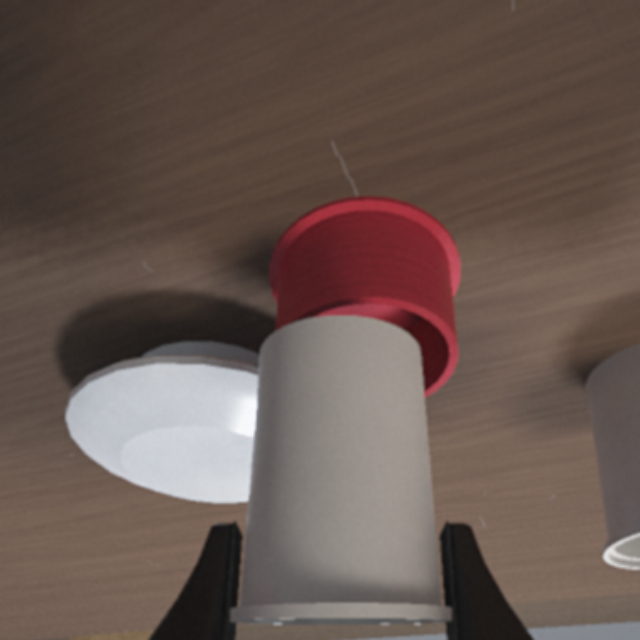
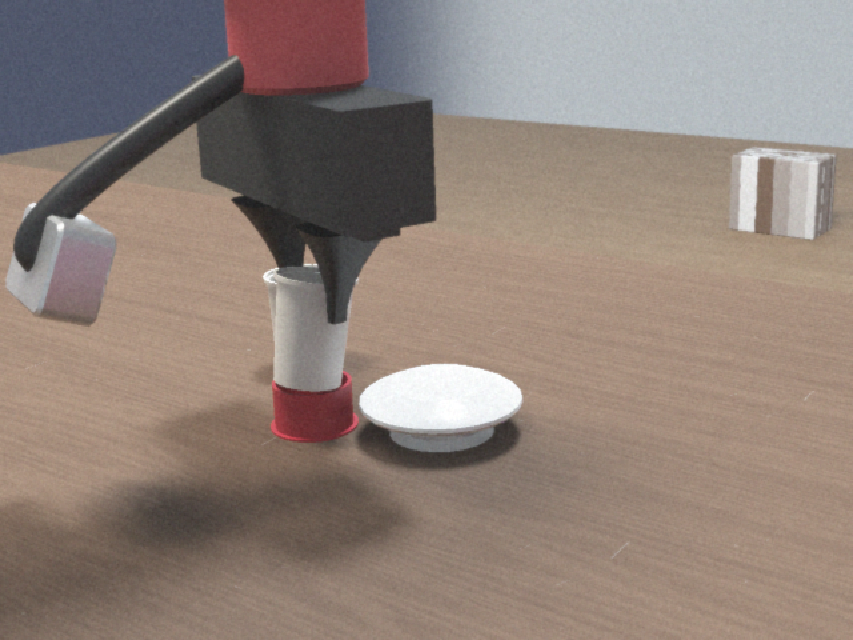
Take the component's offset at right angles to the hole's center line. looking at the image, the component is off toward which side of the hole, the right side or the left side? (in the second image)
the left side
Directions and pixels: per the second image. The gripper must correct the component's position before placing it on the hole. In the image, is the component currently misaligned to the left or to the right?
To the left
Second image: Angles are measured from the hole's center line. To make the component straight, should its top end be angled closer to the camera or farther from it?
It should be angled closer to the camera.
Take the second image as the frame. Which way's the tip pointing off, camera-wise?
Toward the camera.
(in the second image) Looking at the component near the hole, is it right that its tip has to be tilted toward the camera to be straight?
No
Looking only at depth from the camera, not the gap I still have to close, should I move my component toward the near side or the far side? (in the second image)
Toward the far side.
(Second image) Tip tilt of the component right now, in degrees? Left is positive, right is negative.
+8°
